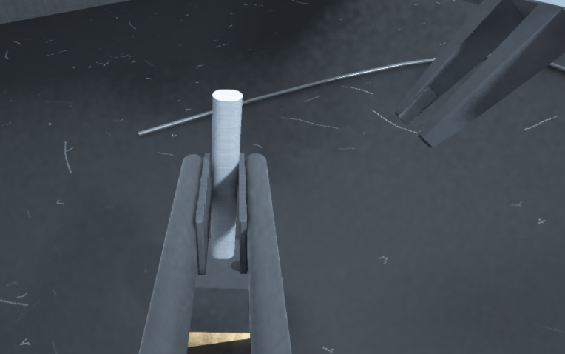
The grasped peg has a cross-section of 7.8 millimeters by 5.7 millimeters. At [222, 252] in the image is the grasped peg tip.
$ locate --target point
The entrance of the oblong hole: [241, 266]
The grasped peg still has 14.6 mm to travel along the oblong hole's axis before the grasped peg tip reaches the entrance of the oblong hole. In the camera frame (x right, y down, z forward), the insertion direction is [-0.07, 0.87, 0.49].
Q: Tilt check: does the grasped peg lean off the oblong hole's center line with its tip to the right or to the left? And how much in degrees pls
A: 0°
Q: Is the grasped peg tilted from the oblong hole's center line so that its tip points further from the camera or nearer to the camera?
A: Further
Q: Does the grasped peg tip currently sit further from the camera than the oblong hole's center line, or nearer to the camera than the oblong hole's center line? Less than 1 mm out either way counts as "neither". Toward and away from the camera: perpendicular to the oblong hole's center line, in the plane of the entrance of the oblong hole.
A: Nearer
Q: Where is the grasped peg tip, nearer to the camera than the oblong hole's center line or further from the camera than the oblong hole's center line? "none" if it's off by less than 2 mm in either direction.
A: Nearer
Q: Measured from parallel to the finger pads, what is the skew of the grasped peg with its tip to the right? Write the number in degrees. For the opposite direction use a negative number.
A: -3
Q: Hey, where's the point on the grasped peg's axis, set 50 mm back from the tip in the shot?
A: [226, 128]
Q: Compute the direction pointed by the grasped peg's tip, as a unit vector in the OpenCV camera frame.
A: [-0.06, 0.79, 0.62]
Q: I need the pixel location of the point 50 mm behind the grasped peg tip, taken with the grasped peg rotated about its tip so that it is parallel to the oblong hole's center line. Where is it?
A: [228, 115]
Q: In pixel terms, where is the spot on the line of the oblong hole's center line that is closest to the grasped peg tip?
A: [243, 233]
